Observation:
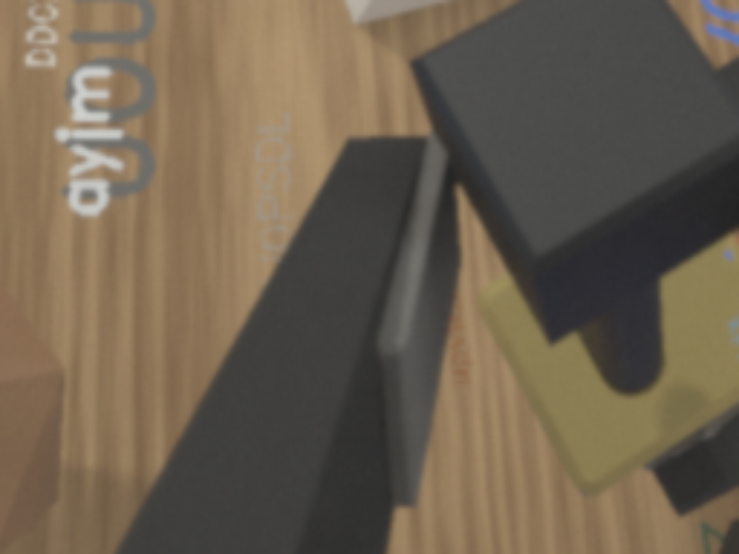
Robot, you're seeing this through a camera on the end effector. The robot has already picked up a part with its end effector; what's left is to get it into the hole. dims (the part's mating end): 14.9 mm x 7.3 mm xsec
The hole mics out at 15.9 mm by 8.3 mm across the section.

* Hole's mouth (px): [615, 331]
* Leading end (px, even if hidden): [614, 328]
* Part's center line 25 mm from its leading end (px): [604, 256]
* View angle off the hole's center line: 0.5 degrees

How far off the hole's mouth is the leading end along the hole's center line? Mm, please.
Hard to tell from nearly end-on: roughly 0 to 21 mm. A look from the side would help.
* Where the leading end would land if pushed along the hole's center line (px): [614, 329]
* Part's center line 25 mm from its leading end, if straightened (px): [613, 325]

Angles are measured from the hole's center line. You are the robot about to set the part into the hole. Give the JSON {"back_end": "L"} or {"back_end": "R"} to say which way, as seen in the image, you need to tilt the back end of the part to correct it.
{"back_end": "R"}

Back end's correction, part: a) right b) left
a

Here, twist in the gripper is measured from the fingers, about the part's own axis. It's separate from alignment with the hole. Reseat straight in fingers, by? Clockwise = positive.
+30.9°

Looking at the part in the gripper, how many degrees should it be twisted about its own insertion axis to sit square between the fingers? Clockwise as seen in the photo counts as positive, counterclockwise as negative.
30.9°

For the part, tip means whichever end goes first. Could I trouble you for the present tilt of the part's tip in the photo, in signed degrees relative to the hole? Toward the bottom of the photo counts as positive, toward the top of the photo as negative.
+15.2°

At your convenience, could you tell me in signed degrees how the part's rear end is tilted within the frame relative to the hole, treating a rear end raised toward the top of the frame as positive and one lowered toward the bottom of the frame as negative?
+15.2°
